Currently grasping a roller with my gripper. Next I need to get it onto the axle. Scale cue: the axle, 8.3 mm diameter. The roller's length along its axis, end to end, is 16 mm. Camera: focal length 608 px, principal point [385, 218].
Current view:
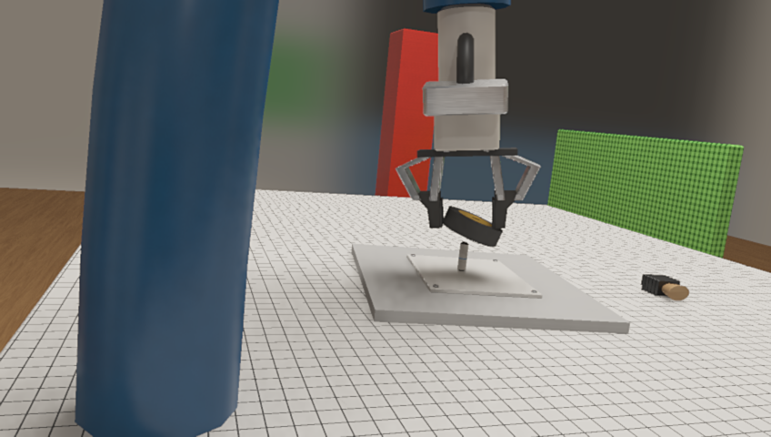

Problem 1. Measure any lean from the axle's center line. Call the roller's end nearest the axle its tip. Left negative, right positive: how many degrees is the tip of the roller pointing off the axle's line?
-18°

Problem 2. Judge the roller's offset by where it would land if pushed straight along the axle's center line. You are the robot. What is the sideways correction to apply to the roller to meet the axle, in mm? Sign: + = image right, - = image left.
-2.6 mm
